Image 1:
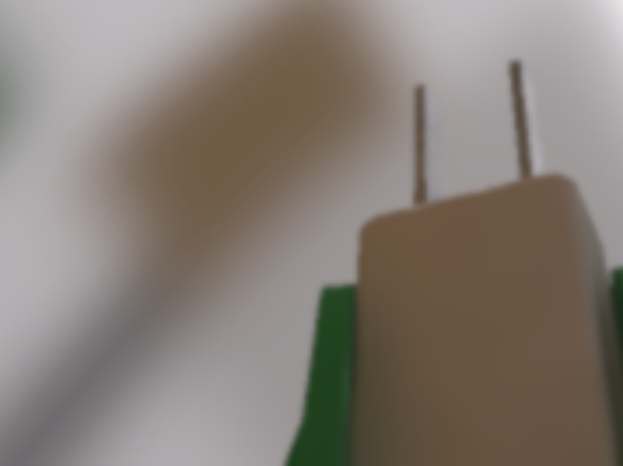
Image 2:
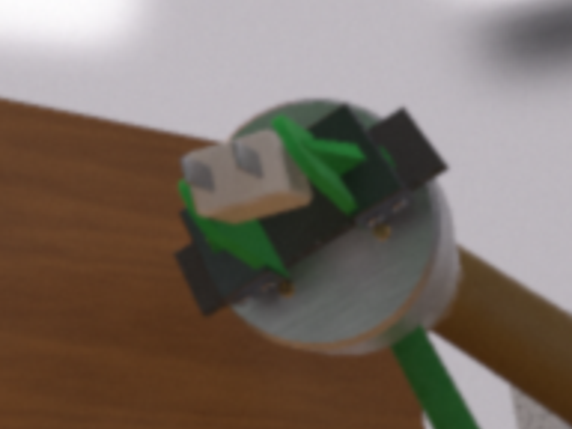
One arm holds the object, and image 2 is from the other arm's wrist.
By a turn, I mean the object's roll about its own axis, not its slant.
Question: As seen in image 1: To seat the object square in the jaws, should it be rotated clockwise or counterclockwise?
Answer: clockwise
